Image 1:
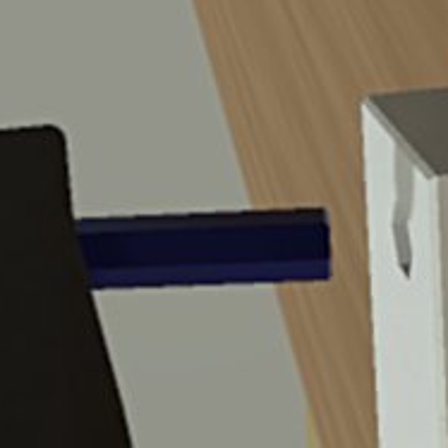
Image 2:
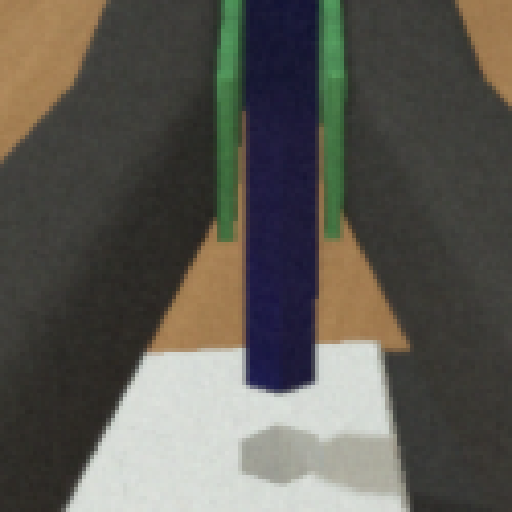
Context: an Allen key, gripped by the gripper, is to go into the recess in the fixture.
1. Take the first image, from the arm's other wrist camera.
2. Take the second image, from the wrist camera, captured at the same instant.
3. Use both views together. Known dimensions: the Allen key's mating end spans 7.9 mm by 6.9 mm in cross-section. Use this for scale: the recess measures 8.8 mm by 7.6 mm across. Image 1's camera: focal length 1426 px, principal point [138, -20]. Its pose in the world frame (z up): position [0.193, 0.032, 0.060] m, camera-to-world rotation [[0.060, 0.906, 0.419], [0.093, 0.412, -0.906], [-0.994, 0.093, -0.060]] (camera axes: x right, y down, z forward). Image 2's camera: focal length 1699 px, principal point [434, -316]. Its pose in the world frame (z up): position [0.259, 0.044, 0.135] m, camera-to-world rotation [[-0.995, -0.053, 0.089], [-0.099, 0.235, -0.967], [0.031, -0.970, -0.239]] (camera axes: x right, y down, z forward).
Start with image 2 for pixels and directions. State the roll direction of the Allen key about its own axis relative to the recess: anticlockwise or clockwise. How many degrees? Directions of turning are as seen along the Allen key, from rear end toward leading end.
Clockwise, 3°
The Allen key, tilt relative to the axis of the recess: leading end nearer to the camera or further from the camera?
Nearer
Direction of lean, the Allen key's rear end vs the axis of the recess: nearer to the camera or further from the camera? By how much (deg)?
Further, 9°
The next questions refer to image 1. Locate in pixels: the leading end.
[330, 243]
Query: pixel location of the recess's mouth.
[402, 239]
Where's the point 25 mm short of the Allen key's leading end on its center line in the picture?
[98, 253]
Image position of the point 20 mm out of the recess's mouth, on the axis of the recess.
[216, 258]
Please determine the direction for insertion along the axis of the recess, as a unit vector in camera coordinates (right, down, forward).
[0.99, -0.09, 0.06]
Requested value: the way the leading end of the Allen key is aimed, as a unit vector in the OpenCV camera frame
[0.99, -0.06, -0.09]
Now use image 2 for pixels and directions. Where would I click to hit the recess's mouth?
[280, 453]
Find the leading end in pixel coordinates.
[280, 377]
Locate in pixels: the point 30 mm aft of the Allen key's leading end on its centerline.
[282, 63]
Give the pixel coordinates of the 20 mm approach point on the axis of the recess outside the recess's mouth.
[282, 264]
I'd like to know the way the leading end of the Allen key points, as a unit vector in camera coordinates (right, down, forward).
[-0.01, 1.00, 0.09]
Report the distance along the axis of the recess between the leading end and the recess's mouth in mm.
7.6 mm
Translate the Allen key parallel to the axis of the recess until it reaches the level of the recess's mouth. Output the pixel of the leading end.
[280, 447]
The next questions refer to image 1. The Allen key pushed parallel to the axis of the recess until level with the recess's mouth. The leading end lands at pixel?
[399, 236]
